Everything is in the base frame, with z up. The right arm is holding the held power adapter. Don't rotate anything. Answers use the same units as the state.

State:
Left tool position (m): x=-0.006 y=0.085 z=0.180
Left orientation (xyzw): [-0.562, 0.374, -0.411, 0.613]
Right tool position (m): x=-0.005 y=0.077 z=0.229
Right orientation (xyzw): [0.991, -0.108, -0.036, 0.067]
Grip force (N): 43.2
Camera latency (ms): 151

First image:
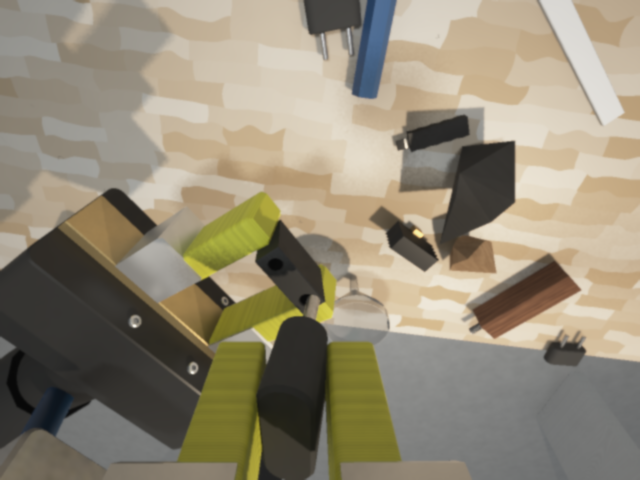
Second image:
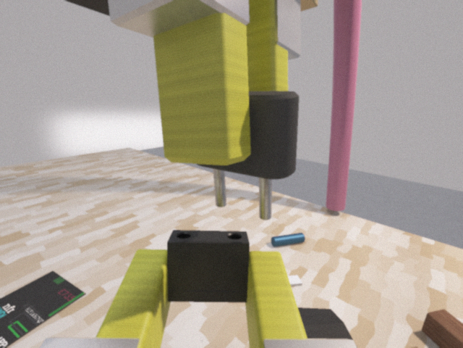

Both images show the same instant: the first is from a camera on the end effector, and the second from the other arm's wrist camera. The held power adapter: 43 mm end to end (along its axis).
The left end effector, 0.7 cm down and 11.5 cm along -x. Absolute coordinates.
x=-0.121 y=0.085 z=0.173
